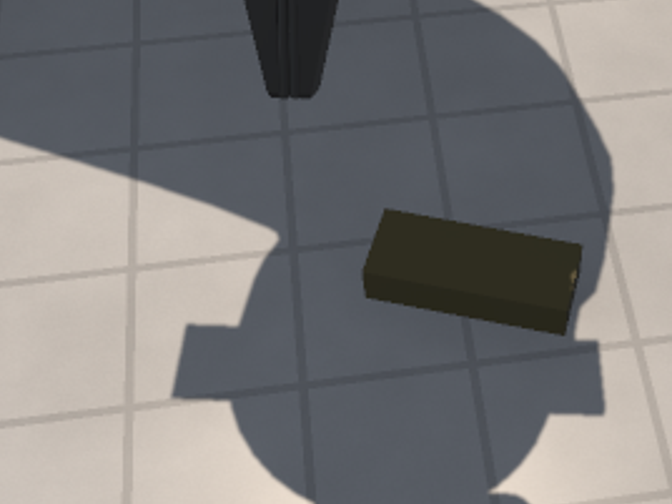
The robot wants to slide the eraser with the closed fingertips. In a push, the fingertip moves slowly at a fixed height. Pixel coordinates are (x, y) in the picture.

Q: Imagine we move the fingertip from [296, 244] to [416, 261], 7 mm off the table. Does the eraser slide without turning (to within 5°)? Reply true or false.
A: true
